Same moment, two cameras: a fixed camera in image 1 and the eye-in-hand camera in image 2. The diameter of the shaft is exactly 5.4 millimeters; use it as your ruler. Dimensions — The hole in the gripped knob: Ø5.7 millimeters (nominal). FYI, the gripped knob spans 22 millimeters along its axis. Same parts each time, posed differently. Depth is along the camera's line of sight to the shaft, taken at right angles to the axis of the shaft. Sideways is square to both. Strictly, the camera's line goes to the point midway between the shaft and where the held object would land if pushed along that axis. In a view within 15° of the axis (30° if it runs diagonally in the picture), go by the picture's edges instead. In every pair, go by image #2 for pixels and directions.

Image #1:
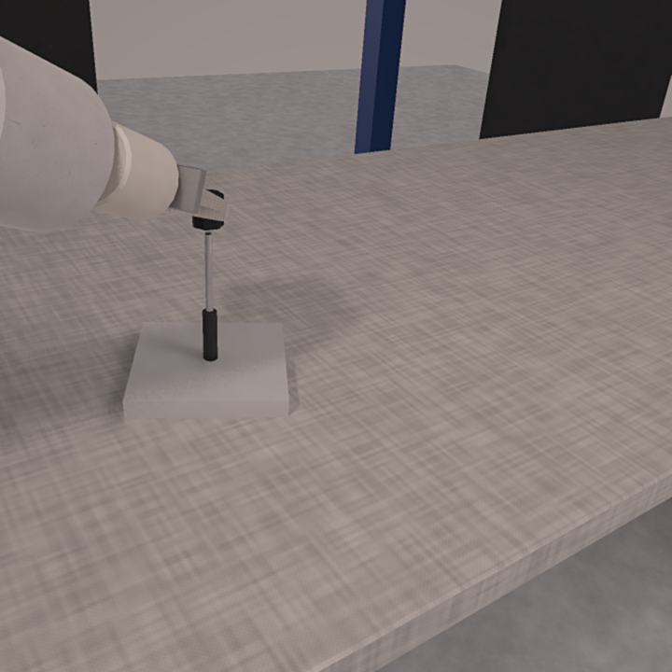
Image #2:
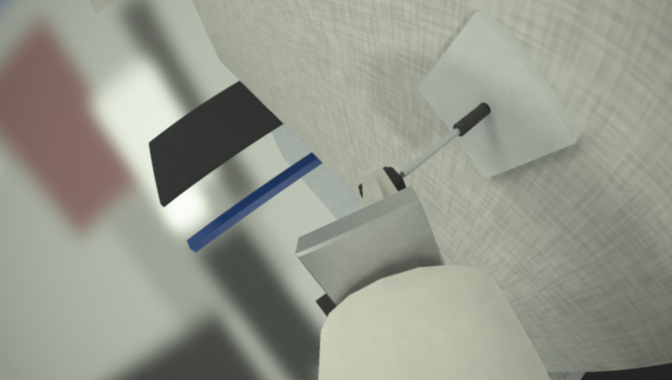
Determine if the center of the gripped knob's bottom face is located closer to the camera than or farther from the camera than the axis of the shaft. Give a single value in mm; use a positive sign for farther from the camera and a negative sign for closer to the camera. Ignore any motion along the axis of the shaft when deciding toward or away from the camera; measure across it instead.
0
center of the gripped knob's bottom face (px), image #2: [395, 179]
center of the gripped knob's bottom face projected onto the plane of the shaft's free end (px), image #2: [401, 175]

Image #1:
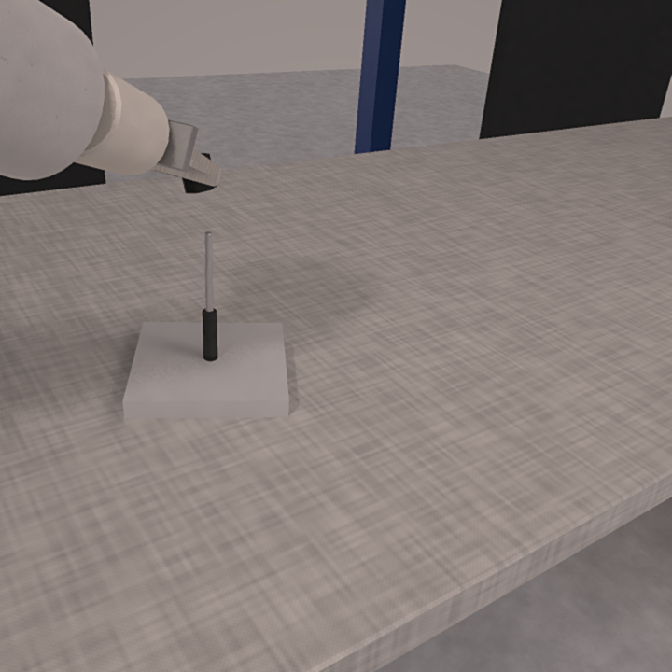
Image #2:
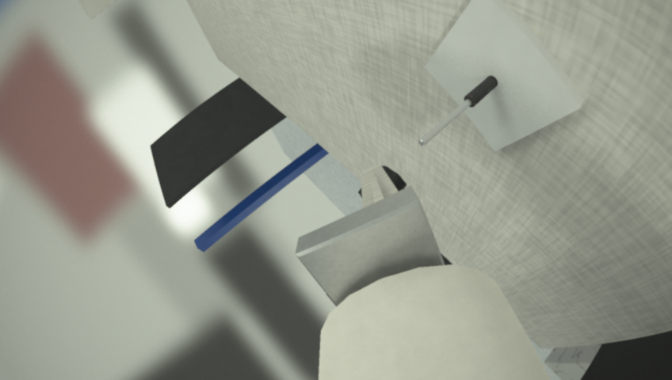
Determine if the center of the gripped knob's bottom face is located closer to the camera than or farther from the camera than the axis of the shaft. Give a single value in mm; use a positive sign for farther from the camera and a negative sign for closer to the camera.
2
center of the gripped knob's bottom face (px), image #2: [392, 176]
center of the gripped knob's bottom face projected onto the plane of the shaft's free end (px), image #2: [423, 149]

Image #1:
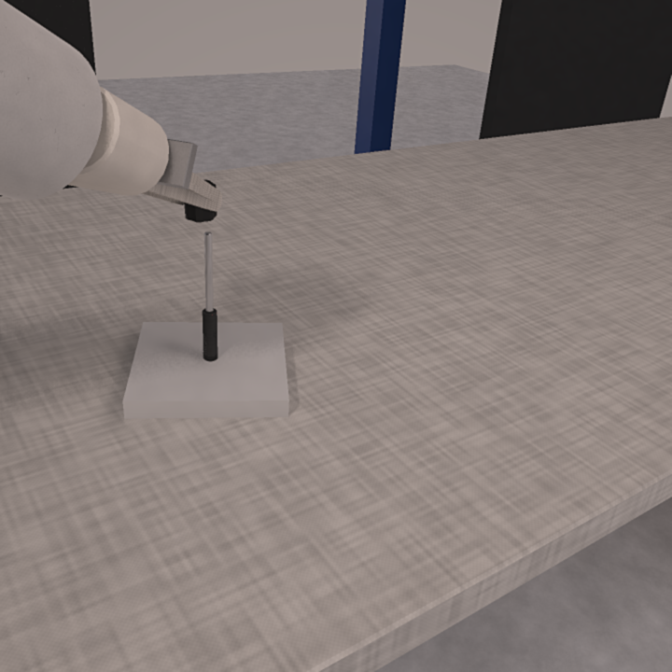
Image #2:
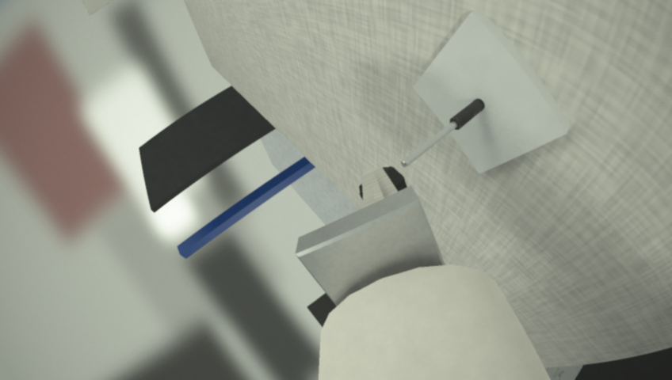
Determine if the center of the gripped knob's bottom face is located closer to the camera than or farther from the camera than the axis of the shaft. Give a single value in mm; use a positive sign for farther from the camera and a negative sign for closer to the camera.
-2
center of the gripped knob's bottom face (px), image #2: [394, 180]
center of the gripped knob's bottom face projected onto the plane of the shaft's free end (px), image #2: [408, 169]

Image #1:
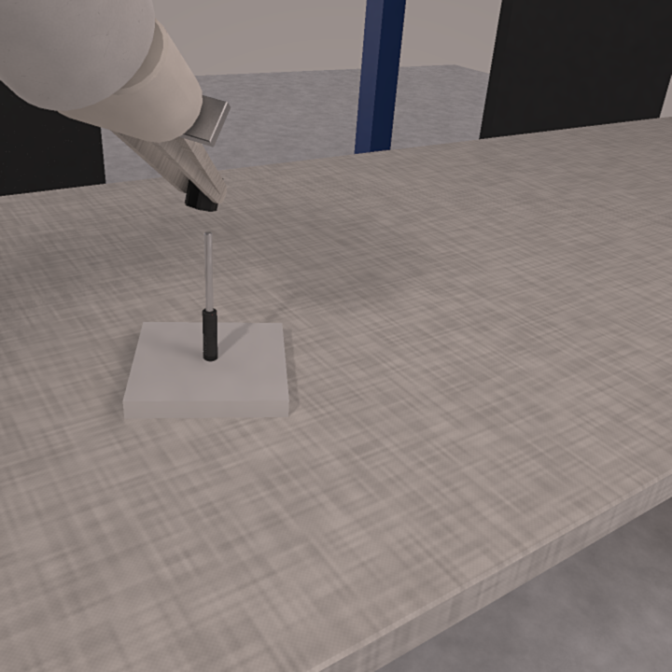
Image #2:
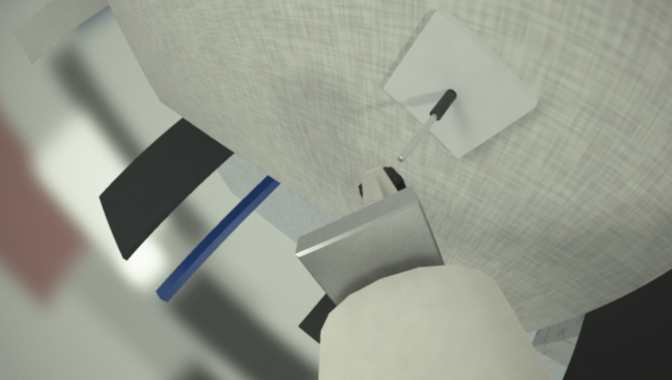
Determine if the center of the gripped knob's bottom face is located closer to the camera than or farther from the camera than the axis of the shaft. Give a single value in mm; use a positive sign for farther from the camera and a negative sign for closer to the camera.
-9
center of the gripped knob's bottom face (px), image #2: [395, 179]
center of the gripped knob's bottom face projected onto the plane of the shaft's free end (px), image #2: [411, 159]

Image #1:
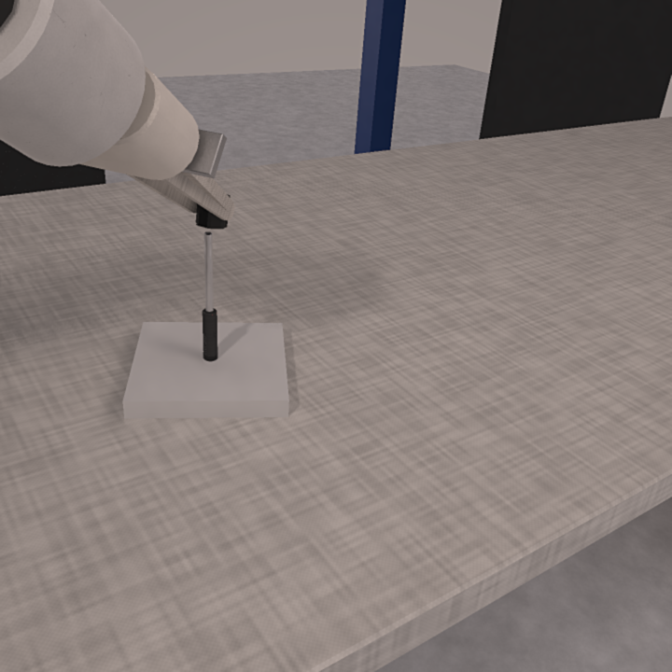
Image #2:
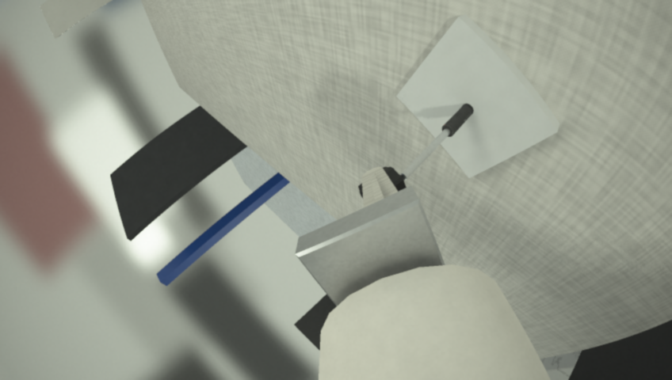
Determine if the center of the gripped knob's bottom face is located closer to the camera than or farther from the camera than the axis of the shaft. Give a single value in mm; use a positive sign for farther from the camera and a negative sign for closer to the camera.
0
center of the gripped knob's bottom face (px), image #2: [395, 179]
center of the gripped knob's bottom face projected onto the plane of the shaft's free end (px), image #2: [400, 175]
